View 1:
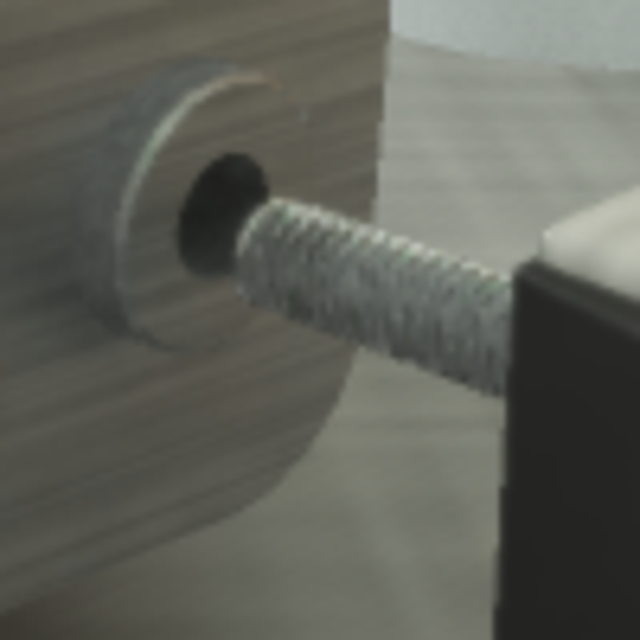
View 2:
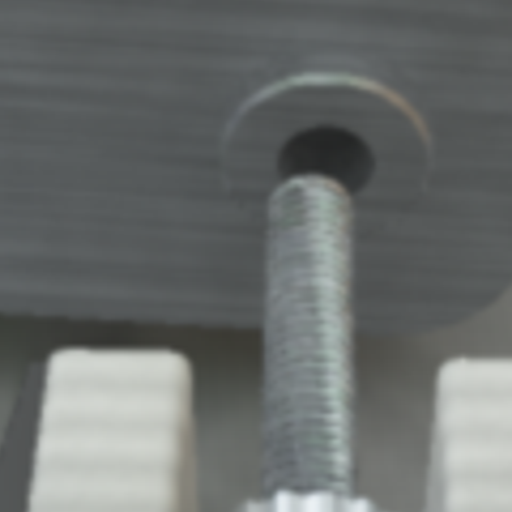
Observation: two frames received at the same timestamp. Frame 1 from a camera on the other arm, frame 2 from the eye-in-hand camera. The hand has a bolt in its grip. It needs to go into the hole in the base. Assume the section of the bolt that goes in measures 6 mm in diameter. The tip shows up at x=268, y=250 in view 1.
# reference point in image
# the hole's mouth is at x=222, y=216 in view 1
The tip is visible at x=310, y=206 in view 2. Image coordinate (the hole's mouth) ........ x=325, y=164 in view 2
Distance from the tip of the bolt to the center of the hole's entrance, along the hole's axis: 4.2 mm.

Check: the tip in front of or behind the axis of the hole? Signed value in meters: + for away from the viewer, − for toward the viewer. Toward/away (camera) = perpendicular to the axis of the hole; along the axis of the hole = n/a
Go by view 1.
-0.0008

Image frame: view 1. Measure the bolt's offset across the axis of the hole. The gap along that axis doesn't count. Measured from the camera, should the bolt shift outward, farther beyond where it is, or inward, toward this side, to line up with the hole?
Outward

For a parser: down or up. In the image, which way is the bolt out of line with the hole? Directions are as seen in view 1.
down

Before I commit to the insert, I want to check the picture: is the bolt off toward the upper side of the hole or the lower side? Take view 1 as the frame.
It's off toward the lower side in the picture.
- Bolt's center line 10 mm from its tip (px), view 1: x=419, y=305
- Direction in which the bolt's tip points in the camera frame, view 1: [-0.77, -0.24, 0.59]
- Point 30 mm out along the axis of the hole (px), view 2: x=321, y=486
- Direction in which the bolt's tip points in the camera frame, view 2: [0.01, -0.78, 0.62]
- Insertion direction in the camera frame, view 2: [0.02, -0.79, 0.62]
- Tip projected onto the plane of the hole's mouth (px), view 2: x=311, y=167
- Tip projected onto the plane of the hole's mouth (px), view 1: x=208, y=226
